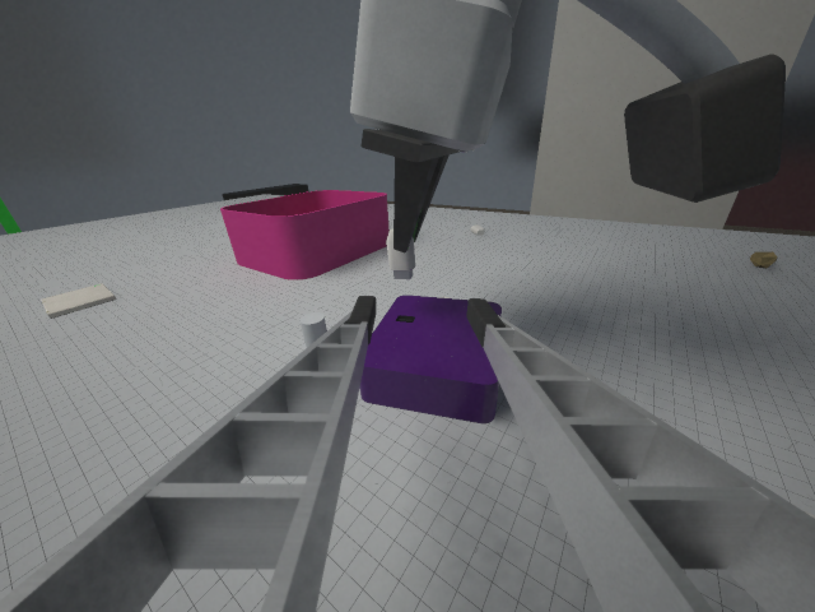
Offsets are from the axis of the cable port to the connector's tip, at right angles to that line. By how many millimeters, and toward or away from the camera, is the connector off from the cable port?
8.6 mm away from the camera.
